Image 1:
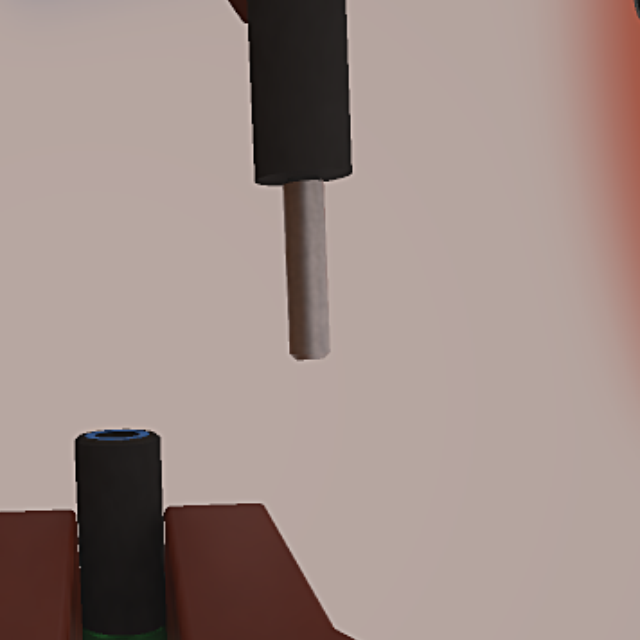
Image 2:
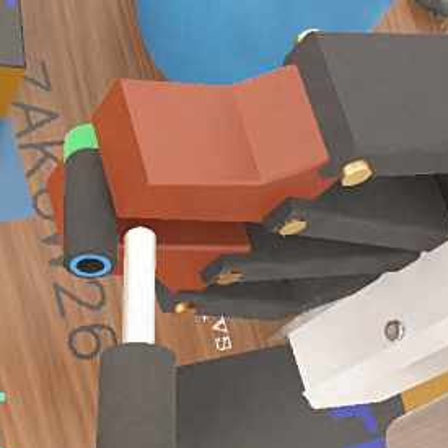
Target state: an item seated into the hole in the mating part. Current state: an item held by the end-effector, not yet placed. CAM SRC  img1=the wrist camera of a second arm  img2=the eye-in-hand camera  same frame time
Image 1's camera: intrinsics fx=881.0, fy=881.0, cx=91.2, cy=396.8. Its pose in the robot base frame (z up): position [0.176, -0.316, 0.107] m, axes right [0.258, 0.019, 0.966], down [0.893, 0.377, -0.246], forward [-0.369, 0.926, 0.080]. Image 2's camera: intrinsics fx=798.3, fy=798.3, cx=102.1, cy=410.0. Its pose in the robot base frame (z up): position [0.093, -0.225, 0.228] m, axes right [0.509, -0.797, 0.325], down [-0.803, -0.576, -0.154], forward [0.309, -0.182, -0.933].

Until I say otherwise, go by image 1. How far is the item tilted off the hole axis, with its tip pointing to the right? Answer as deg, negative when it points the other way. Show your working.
Tip at (310, 359)
30 mm back along its center line: (297, 53)
If it were straight, that would be at (305, 50)
The difference has a component of 7.0 px to the left
At about 10.53 px/mm, that's 7.0 / 10.53 = 0.7 mm
Its rear end leans asin(0.7 / 30) = 1° that way, so its tip points to the right
=> 1
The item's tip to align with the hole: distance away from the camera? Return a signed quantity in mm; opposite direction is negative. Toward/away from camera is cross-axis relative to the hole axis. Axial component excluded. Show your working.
Image 1: tip at (310, 359), hole at (117, 434)
Image 2: tip at (140, 233), hole at (90, 265)
Let g be the gap along the axis, d the offset away from image 1's camera, and s the offset to the right in image 1
s ≈ 19.3 mm
In image 1 it looks 6.9 mm out along the axis: 0.99 g + 0.15 d - 0.02 s = 6.9
In image 2 it looks 6.5 mm across the axis (right is positive): -0.84 d + 0.54 s = 6.5
Solving: g = 6.7 mm, d = 4.7 mm
=> -4.7
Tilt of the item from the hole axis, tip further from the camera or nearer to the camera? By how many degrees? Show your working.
Tip at (310, 359)
30 mm back along its center line: (297, 53)
If it were straight, that would be at (305, 50)
The difference has a component of 2.8 px further from the camera
At about 3.01 px/mm, that's 2.8 / 3.01 = 0.9 mm
Its rear end leans asin(0.9 / 30) = 2° that way, so its tip points nearer to the camera
=> Nearer, 2 deg
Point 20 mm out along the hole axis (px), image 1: (109, 230)
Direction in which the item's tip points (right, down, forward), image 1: [0.06, 1.00, 0.07]
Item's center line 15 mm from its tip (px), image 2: (138, 336)
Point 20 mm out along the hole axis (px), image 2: (90, 384)
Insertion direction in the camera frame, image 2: [0.00, -0.93, 0.36]
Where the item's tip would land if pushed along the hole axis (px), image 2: (139, 191)
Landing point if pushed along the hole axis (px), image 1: (311, 424)
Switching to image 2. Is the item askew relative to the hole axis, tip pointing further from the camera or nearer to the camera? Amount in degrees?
0 deg
